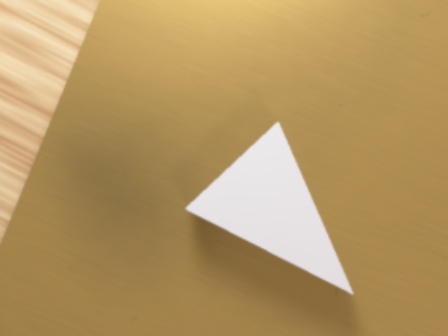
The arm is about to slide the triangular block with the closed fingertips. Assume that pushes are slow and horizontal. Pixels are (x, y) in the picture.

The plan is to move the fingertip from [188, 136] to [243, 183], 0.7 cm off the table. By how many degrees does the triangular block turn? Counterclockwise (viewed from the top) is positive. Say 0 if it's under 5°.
0
